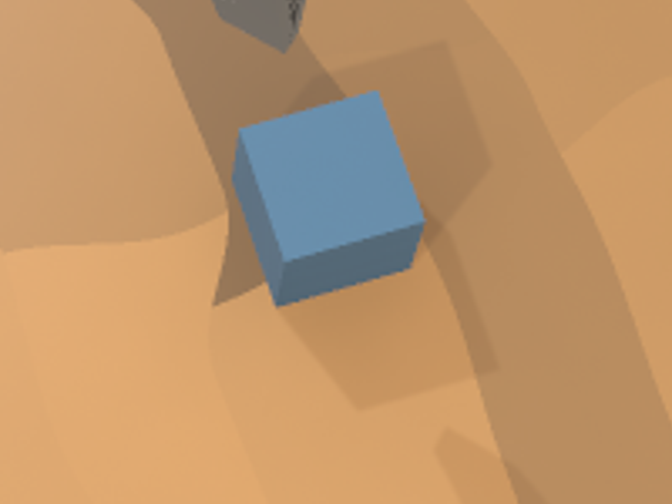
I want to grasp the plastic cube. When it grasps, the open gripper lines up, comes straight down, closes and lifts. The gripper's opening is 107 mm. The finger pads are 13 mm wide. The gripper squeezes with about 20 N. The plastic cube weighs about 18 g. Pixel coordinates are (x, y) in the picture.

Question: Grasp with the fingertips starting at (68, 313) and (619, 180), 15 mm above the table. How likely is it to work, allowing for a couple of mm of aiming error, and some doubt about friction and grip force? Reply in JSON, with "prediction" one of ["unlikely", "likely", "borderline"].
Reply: {"prediction": "likely"}
